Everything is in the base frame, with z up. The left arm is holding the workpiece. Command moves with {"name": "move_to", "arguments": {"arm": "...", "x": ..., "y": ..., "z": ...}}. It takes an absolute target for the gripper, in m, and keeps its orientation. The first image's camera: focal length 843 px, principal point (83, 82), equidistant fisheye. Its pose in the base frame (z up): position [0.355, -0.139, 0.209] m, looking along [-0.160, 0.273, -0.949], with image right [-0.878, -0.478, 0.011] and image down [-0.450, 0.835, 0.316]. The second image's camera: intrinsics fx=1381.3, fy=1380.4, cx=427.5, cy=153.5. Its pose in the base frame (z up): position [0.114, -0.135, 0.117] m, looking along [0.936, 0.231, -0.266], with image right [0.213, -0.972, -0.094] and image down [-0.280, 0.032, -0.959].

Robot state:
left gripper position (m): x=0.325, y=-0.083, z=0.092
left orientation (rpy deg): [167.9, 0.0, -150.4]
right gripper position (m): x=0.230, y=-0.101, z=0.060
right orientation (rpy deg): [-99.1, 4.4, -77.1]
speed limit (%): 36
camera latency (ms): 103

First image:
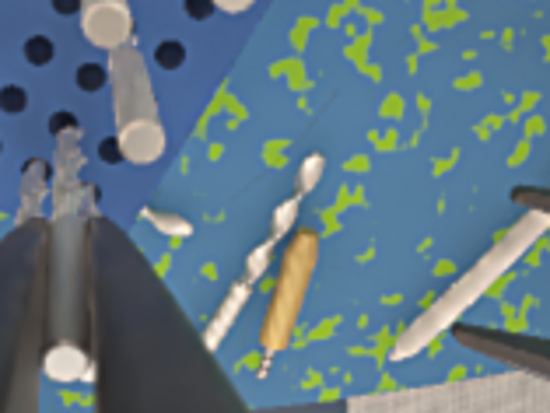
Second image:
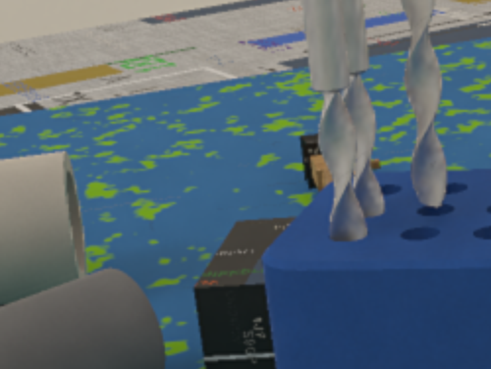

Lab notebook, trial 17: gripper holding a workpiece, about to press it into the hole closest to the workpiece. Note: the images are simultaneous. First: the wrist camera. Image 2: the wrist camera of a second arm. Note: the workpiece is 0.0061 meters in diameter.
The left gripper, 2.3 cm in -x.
{"name": "move_to", "arguments": {"arm": "left", "x": 0.302, "y": -0.083, "z": 0.092}}

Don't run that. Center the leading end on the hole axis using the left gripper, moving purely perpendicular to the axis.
{"name": "move_to", "arguments": {"arm": "left", "x": 0.327, "y": -0.083, "z": 0.092}}
